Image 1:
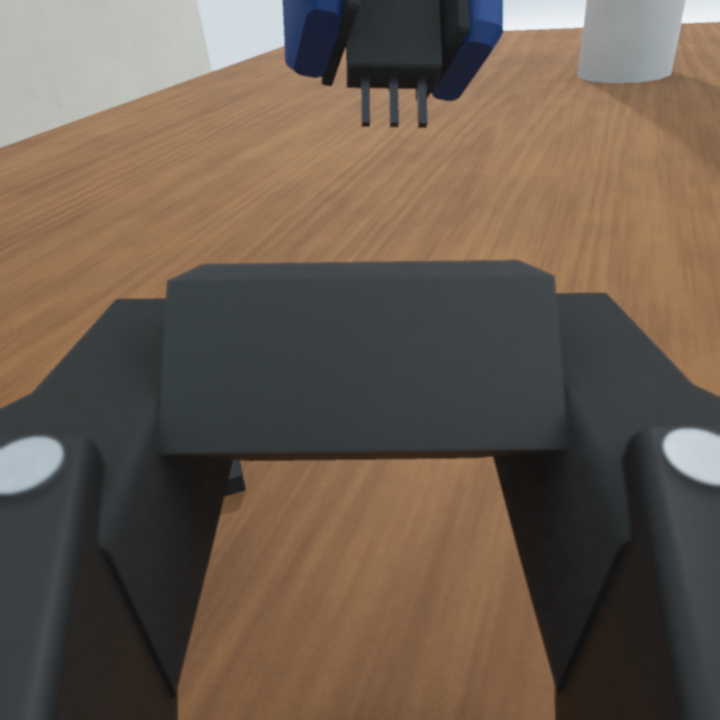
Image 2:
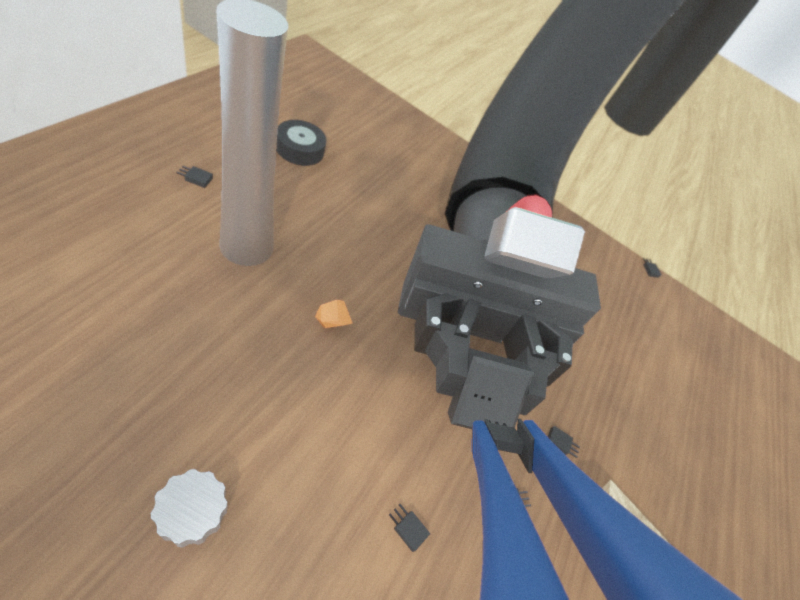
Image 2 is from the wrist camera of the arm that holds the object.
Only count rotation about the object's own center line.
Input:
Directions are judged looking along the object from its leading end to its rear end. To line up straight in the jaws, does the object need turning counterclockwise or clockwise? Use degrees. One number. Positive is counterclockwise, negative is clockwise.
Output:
-12.9
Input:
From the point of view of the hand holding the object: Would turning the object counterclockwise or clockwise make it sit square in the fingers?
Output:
counterclockwise
